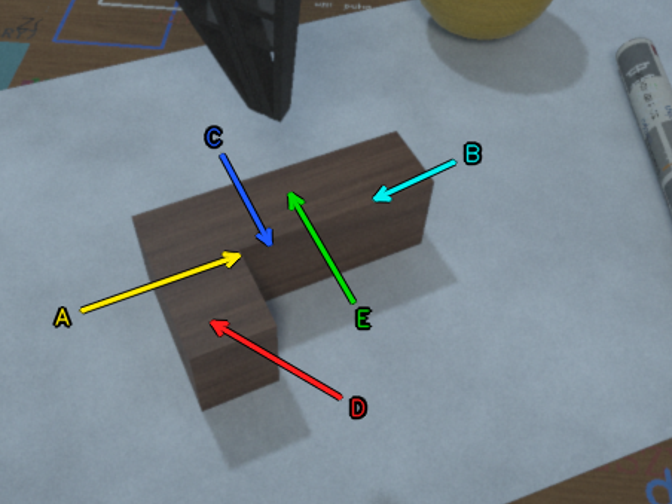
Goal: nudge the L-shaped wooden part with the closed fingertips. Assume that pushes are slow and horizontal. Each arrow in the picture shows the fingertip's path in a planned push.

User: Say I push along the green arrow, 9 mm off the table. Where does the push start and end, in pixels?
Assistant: From (353, 301) to (290, 194)

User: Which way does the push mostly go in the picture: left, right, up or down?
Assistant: up

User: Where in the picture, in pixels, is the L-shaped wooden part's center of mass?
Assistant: (272, 253)

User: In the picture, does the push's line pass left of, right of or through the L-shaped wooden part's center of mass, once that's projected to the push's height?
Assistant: Right of it

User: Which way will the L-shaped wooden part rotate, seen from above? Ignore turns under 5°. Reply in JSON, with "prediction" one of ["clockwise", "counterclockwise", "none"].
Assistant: {"prediction": "counterclockwise"}
